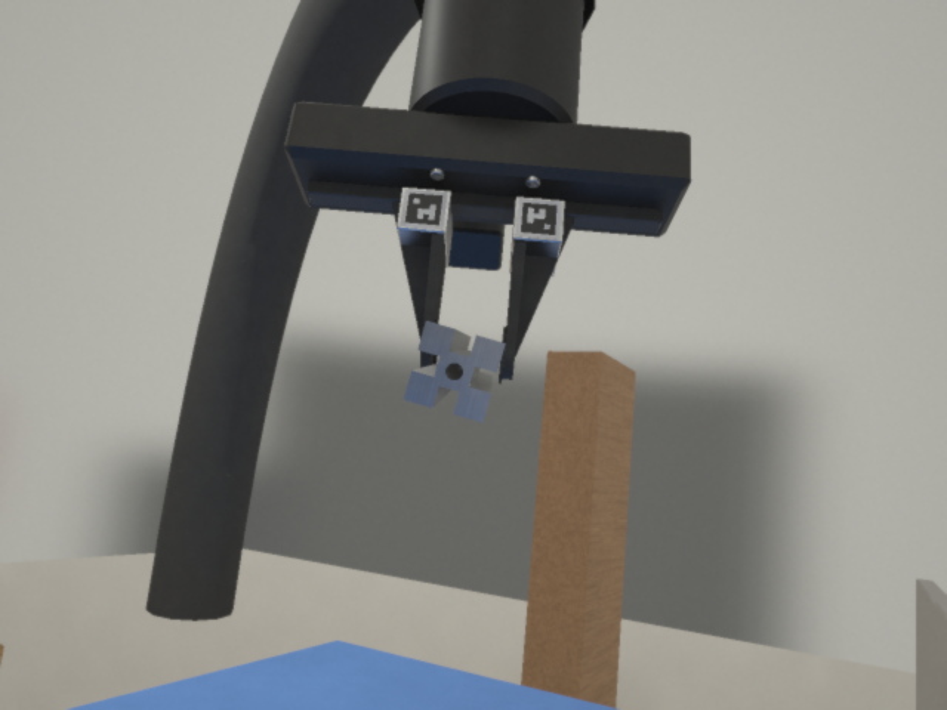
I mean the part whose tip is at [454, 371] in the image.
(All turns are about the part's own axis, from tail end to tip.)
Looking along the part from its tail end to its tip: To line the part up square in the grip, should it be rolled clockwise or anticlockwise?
Clockwise
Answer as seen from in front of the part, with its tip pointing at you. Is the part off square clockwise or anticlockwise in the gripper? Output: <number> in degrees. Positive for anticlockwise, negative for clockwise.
-11
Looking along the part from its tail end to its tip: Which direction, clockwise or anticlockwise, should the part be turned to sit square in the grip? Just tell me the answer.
Clockwise
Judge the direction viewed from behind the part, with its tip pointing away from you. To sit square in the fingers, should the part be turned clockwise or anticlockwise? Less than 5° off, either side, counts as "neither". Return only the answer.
Clockwise
